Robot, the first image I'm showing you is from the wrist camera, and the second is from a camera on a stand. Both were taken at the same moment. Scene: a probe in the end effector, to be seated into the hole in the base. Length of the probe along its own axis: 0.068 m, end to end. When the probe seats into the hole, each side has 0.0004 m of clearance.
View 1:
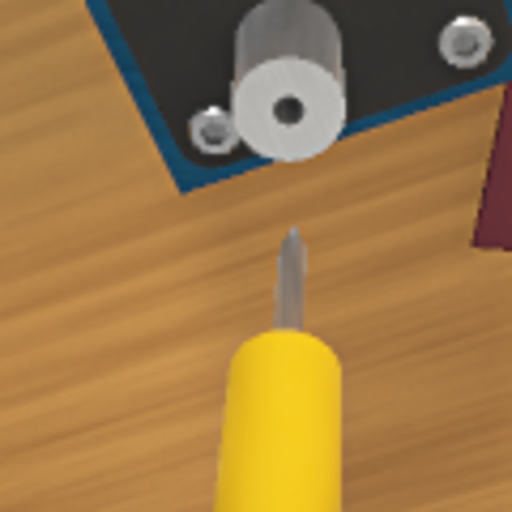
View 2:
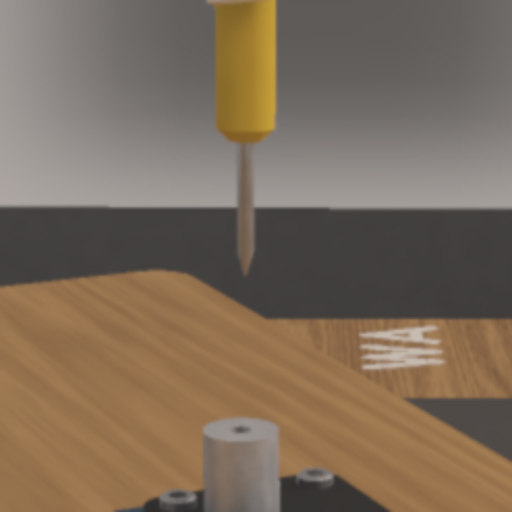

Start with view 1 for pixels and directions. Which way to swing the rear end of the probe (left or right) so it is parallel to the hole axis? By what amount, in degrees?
Right, 2°

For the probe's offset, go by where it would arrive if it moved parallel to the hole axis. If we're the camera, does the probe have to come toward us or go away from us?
away from us

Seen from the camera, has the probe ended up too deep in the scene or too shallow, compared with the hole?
Too shallow

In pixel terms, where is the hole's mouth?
(288, 110)

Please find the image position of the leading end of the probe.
(294, 228)

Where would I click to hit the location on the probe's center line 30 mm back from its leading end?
(282, 428)

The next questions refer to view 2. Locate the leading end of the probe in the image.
(245, 275)

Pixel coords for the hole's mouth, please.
(240, 429)

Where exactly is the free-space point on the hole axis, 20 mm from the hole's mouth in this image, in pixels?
(239, 309)

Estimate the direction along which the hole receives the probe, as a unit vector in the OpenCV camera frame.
[-0.02, 0.94, 0.34]

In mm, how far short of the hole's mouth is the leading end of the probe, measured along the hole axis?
25.6 mm

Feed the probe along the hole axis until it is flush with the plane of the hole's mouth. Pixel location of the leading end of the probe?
(247, 430)

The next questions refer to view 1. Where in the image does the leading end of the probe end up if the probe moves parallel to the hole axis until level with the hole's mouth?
(292, 102)
